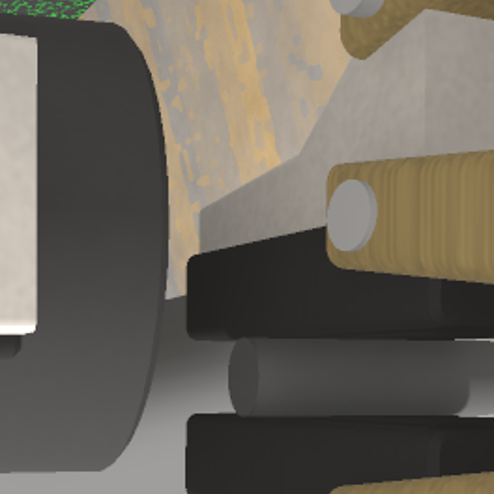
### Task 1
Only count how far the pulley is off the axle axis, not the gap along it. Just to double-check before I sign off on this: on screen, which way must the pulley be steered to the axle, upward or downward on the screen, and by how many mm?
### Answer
Downward, 10 mm
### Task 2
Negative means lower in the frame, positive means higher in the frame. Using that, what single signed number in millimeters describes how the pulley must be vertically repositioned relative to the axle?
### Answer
-10 mm
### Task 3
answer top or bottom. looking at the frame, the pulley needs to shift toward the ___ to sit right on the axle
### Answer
bottom
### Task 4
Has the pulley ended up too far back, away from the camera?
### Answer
Yes
